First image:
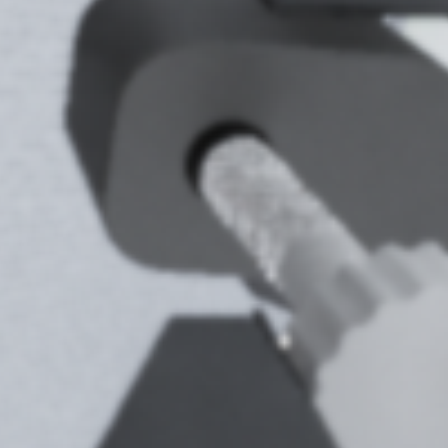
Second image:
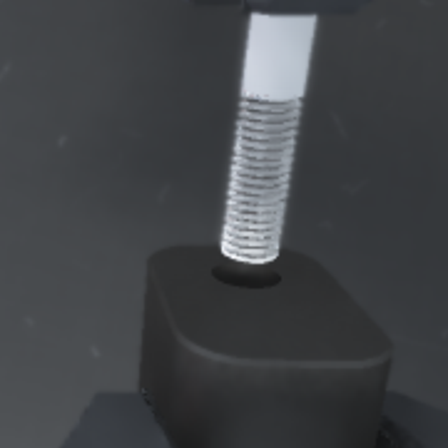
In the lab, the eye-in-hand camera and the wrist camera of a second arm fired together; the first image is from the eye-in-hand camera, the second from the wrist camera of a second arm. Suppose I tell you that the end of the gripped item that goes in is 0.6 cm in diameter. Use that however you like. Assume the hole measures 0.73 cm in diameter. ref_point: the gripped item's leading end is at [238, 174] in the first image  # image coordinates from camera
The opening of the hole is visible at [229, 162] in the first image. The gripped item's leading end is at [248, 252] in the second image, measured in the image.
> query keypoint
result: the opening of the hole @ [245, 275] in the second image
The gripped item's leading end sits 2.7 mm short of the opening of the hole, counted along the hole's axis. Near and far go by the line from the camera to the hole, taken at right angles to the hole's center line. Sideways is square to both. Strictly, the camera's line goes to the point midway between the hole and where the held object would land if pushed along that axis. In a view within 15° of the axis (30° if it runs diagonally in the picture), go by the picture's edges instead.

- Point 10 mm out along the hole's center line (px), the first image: [262, 211]
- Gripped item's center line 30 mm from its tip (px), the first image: [399, 361]
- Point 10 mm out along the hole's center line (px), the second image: [256, 187]
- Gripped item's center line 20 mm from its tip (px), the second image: [276, 66]
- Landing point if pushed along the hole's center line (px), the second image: [246, 275]
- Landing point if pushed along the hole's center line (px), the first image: [229, 162]
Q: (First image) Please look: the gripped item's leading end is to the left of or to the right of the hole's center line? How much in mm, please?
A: 0 mm
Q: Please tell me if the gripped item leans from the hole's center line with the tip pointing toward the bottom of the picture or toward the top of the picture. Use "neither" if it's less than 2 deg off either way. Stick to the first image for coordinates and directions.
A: neither
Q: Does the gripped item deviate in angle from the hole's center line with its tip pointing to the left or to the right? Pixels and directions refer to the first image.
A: Left
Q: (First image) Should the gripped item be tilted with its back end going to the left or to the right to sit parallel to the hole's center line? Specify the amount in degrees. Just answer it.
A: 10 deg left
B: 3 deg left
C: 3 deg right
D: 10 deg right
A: B
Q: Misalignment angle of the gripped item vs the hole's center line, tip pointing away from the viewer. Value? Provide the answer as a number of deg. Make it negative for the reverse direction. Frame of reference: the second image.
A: 3
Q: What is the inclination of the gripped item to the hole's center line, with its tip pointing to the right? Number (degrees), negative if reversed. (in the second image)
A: -1
